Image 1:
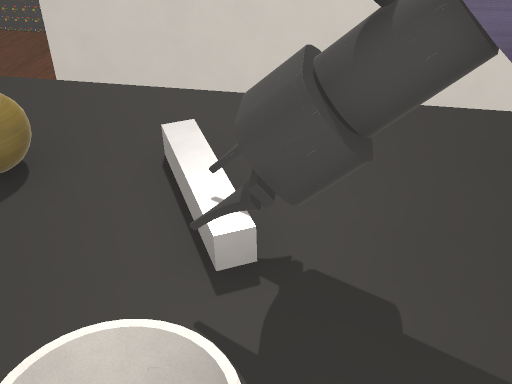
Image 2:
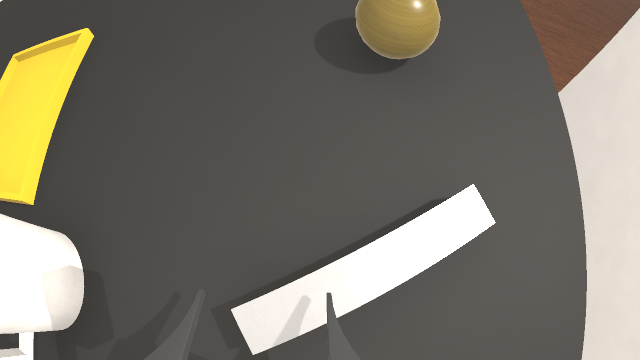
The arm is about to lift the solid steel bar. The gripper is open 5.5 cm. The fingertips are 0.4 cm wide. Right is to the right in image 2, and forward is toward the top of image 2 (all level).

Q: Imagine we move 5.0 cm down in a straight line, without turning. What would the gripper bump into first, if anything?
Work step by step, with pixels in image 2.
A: Path of the gripper's tip: (263, 294) to (278, 290)
Height above the table: 3.9 cm to -1.1 cm
After 1.3 cm, a finger hits the solid steel bar at (326, 295).
Answer: The solid steel bar
